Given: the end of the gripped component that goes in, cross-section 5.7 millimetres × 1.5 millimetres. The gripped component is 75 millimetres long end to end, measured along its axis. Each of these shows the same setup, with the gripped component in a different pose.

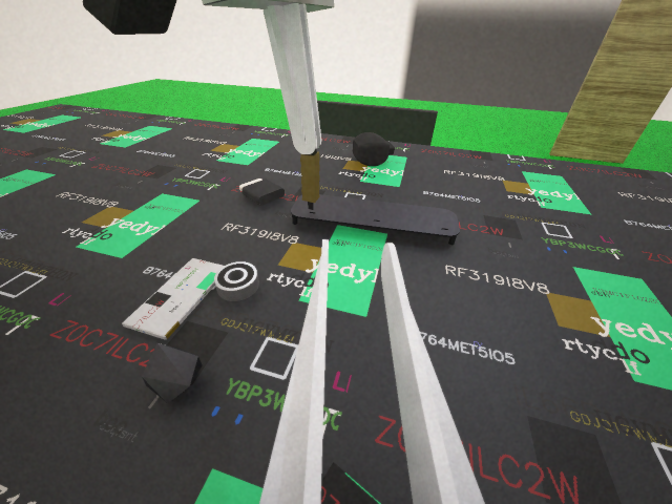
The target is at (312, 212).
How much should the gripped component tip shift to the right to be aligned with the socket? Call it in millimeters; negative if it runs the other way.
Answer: 1.3
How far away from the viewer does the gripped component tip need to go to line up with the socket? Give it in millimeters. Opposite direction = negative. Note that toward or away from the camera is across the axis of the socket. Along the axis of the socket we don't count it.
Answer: 0.5
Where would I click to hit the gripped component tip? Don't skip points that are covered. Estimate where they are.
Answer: (311, 209)
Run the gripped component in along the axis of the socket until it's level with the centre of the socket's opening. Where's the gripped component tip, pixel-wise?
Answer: (311, 213)

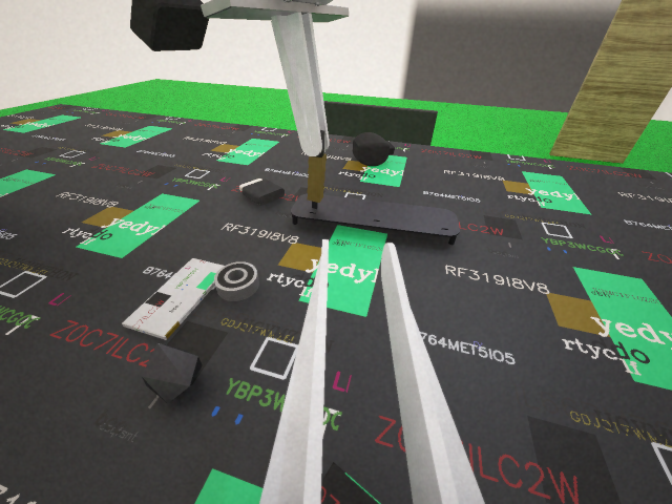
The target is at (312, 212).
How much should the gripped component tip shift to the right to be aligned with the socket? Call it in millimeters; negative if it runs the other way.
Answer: -2.2
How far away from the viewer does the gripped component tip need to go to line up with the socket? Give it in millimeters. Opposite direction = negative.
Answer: -7.5
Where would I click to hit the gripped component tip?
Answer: (314, 208)
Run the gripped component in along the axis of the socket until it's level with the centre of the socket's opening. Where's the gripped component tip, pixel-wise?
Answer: (314, 208)

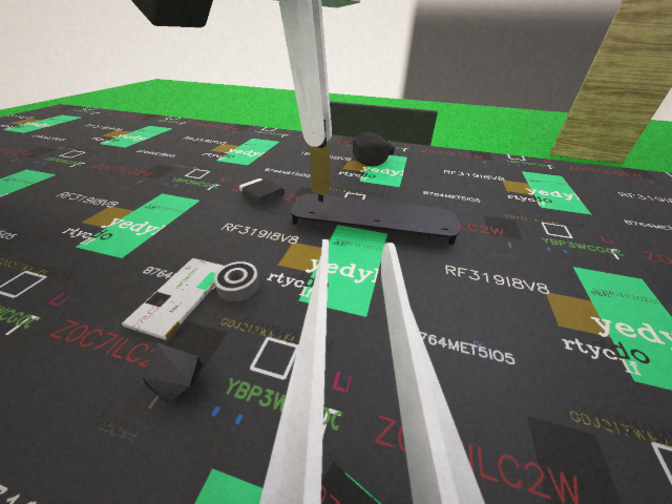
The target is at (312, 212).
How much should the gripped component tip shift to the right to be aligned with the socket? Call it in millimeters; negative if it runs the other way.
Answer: -8.3
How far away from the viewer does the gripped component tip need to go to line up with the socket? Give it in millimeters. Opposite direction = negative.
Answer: -5.6
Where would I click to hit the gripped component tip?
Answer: (321, 201)
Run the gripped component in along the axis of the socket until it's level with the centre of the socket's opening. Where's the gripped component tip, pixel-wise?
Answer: (321, 209)

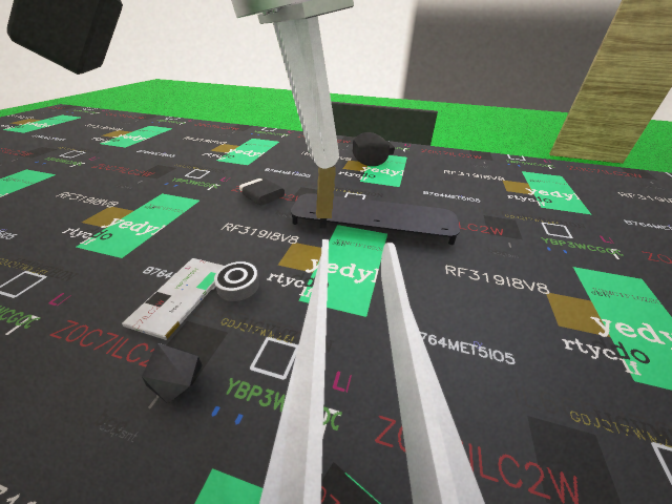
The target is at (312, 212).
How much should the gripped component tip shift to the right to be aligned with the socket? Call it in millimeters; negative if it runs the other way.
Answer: -9.1
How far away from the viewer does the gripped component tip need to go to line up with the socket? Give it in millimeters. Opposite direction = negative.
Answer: 26.5
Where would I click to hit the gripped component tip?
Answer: (322, 227)
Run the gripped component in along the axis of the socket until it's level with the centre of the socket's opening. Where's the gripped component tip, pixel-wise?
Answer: (322, 228)

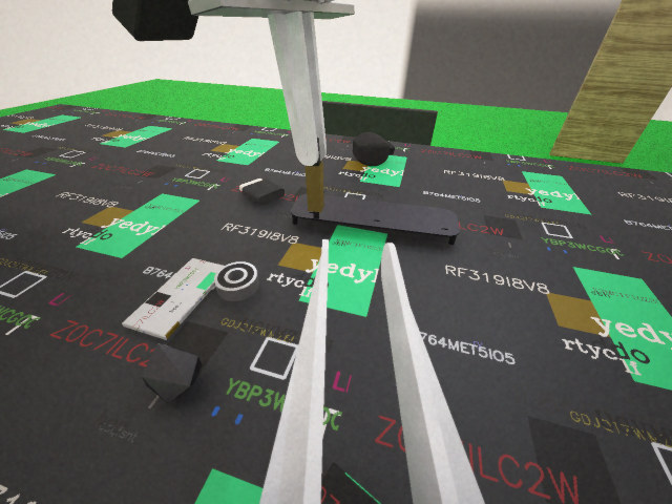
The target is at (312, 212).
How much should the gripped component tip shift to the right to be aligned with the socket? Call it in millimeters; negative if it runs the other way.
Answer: -3.6
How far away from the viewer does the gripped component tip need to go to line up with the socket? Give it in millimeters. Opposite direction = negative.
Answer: 10.1
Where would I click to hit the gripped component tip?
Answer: (316, 218)
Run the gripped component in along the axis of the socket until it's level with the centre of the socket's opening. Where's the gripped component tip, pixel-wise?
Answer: (316, 218)
